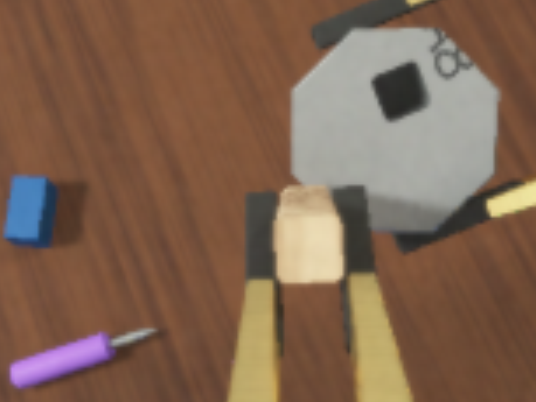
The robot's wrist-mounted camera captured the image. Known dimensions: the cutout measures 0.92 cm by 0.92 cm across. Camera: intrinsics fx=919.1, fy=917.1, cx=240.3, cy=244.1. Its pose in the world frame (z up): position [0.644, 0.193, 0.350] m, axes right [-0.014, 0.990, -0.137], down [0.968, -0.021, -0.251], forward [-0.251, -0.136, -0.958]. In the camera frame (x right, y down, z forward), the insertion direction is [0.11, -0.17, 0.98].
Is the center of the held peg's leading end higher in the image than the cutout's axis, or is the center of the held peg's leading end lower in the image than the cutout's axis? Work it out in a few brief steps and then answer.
Tip at [306, 208], cutout at [401, 91]
Gap along the axis ≈ 0.5 mm
Pushed straight in, it lands at [306, 208]
Its miss has a component of 117.0 px down in the image
Scale that way ≈ 5.32 px/mm
Offset = 117.0 / 5.32 = 22.0 mm
Final answer: Lower
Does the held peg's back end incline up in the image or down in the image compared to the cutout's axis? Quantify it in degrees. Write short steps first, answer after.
Tip at [306, 208]
50 mm back along its center line: [308, 242]
If it were straight, that would be at [291, 256]
The difference has a component of 14.2 px up in the image
At about 7.16 px/mm, that's 14.2 / 7.16 = 2.0 mm
Its back end leans asin(2.0 / 50) = 2° that way, so its tip points down in the image
Final answer: 2° up
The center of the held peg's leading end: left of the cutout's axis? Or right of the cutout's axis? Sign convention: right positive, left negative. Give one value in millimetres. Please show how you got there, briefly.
Tip at [306, 208], cutout at [401, 91]
Gap along the axis ≈ 0.5 mm
Pushed straight in, it lands at [306, 208]
Its miss has a component of 92.6 px left
Scale that way ≈ 5.35 px/mm
Offset = 92.6 / 5.35 = 17.3 mm
Final answer: -17.3
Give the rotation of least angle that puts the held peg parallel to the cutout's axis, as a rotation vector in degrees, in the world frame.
[2, 2, -1]
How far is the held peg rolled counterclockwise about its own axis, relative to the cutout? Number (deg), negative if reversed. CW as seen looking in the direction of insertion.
-19
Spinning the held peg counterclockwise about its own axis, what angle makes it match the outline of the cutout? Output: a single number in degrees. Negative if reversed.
19
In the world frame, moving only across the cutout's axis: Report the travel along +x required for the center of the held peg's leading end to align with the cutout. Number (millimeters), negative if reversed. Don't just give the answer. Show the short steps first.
Move right ≈ 17.3 mm, along [0.03, 1.00, -0.04]
Move down in the image ≈ -22.0 mm, along [0.91, -0.04, -0.41]
x: 17.3 × 0.03 + -22.0 × 0.91 = -19.5 mm
Final answer: -19.5
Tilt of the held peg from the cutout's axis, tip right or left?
Left
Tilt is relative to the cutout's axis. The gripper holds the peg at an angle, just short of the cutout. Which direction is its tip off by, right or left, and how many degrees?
Left, 3 degrees
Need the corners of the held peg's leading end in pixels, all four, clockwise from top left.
[282, 187], [327, 184], [329, 229], [285, 231]
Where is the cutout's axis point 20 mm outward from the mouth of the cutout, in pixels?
[408, 92]
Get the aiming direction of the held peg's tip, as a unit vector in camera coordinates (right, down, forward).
[0.06, -0.13, 0.99]
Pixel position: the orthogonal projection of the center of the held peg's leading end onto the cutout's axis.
[401, 91]
